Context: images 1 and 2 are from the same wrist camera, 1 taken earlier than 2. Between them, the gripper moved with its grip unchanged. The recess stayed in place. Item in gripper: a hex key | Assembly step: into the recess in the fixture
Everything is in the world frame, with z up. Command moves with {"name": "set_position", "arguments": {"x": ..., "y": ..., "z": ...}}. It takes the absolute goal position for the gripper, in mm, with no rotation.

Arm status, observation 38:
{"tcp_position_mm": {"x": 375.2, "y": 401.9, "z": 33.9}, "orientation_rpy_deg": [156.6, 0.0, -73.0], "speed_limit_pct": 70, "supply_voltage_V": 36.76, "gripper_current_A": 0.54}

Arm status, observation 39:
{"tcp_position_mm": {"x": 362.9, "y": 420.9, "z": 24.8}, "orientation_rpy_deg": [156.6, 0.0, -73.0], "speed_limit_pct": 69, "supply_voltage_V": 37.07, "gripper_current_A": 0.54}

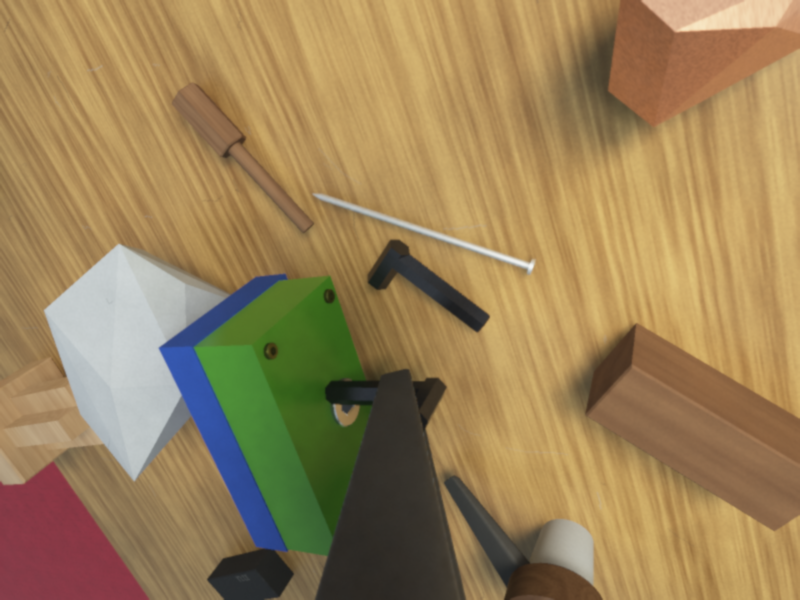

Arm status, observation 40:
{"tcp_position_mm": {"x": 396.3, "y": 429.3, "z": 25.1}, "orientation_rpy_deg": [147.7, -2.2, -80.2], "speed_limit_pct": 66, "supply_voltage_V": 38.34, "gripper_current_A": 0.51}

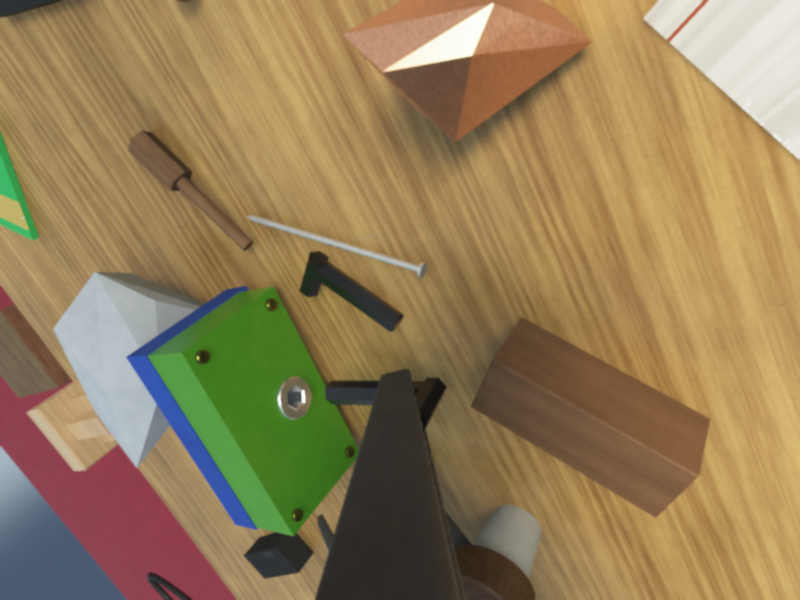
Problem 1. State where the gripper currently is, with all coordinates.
{"x": 396.3, "y": 429.3, "z": 25.1}

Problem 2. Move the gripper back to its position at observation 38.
{"name": "set_position", "arguments": {"x": 375.2, "y": 401.9, "z": 33.9}}
